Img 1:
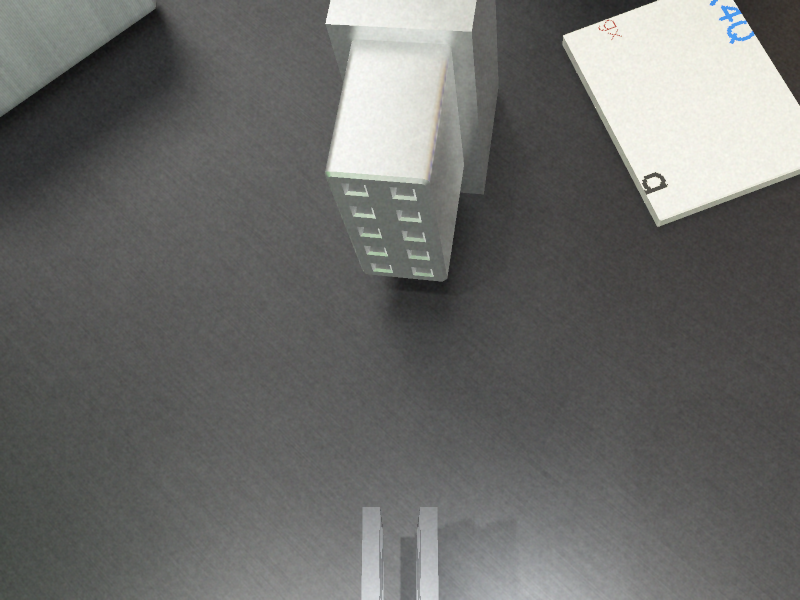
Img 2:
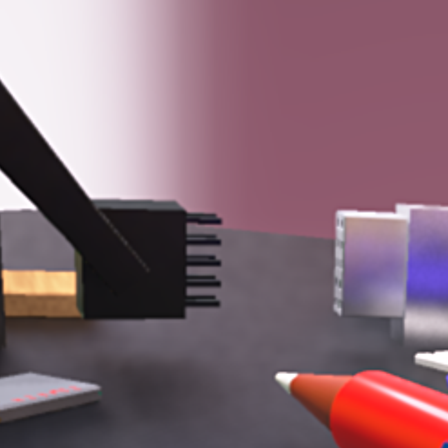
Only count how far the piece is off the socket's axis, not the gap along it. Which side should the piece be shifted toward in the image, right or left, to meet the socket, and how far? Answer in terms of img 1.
Left, 5.8 mm
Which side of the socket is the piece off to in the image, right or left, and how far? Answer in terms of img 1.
Right, 5.8 mm
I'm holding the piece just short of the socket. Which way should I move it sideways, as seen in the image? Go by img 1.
Left.
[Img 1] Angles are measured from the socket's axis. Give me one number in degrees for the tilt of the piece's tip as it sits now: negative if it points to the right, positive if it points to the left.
+9°
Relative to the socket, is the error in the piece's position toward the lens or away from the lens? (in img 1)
Toward the lens
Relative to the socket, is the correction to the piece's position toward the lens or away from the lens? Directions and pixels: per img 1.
Away from the lens
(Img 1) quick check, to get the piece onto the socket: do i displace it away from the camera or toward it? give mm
away from the camera, 1.4 mm
